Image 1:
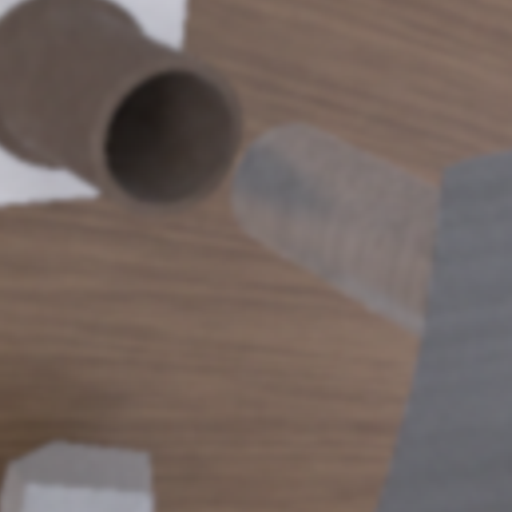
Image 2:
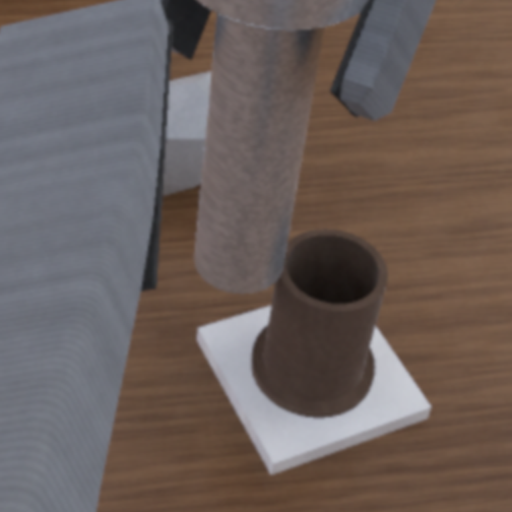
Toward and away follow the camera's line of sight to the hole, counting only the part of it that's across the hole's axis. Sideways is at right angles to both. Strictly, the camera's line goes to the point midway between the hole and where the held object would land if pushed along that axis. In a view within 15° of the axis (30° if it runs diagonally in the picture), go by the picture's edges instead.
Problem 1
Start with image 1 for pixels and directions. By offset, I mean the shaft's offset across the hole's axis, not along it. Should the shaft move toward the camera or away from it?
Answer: toward
